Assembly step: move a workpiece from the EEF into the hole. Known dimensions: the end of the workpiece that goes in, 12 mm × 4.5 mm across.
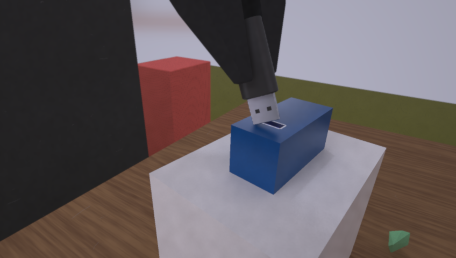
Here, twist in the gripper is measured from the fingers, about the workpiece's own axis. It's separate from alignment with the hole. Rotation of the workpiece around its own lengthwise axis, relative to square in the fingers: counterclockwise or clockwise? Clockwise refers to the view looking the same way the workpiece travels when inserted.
counterclockwise

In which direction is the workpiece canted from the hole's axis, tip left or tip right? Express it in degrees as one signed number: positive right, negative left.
+19

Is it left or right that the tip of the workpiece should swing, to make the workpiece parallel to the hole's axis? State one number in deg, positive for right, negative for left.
-19

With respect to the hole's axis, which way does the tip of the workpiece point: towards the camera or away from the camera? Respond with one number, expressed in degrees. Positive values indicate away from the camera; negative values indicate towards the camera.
-12

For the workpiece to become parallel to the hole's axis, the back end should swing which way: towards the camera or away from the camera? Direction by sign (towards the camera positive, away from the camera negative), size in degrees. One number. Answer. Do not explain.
+12

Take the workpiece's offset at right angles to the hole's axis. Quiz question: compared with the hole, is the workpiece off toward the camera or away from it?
Toward it

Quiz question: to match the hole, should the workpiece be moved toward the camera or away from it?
Away from it

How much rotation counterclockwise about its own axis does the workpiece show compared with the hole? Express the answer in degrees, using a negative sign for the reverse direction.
+27

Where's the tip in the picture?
(266, 121)

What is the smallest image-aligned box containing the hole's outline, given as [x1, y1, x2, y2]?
[257, 118, 285, 128]

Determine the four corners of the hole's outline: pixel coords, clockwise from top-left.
(257, 120), (262, 118), (285, 125), (279, 128)

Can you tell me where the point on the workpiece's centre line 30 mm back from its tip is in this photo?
(250, 54)

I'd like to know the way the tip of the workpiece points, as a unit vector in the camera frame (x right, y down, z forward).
[0.26, 0.95, 0.17]

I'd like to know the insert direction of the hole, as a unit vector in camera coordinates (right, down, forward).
[-0.03, 0.90, 0.43]

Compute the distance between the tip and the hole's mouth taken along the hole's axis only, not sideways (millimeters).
2 mm

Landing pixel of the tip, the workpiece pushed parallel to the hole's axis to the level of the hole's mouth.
(266, 126)

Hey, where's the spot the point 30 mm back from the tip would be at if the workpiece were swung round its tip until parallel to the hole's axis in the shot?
(274, 52)

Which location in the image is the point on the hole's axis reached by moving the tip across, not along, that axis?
(271, 118)
